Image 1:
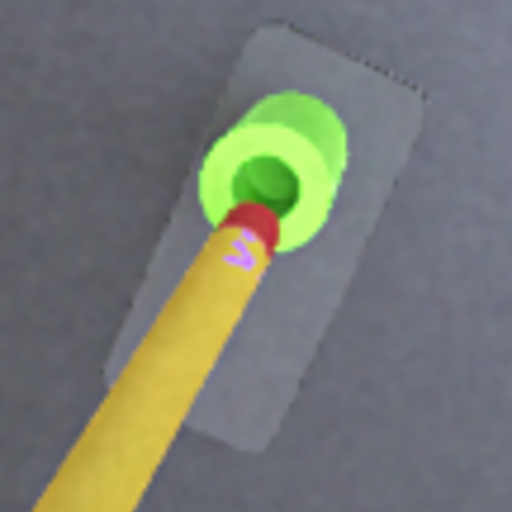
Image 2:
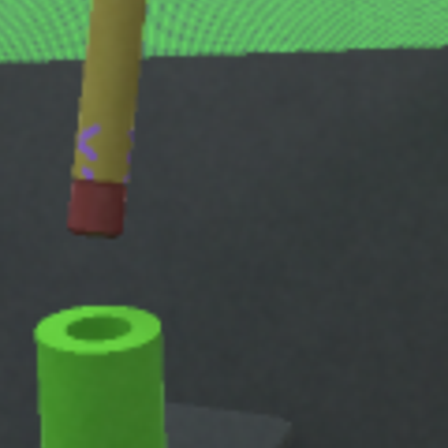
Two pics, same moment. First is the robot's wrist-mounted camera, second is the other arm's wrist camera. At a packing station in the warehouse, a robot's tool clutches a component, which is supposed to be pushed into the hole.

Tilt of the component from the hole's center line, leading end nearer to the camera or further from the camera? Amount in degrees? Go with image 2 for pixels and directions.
Nearer, 15°
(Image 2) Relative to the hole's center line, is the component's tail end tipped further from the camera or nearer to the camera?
Further
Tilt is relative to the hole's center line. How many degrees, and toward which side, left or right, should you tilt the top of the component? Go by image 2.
9 degrees, left
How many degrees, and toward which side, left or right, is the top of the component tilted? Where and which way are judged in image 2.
9 degrees, right
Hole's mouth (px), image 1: [265, 189]
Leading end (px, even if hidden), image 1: [253, 226]
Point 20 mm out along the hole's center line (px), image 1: [250, 213]
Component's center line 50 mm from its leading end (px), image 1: [148, 402]
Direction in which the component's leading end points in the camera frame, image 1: [0.15, -0.49, 0.86]
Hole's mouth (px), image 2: [98, 328]
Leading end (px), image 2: [94, 235]
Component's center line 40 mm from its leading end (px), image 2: [117, 13]
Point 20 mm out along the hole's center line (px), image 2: [93, 221]
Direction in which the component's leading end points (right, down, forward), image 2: [-0.10, 0.99, -0.07]
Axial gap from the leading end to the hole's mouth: 16.4 mm
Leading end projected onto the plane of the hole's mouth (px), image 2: [98, 322]
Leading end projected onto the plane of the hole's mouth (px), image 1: [265, 206]
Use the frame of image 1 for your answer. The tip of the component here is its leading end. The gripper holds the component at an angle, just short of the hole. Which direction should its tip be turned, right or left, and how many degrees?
Left, 9 degrees
